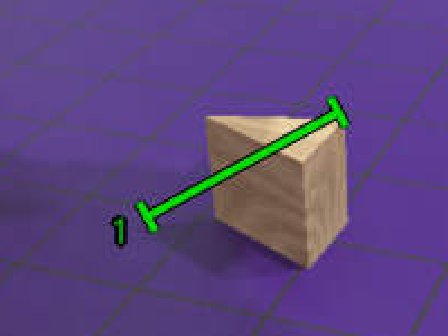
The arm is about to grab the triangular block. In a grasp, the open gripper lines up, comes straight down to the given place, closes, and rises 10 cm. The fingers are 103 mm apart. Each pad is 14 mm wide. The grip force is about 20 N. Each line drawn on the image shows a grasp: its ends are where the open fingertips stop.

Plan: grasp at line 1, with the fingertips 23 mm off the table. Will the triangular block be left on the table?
No.
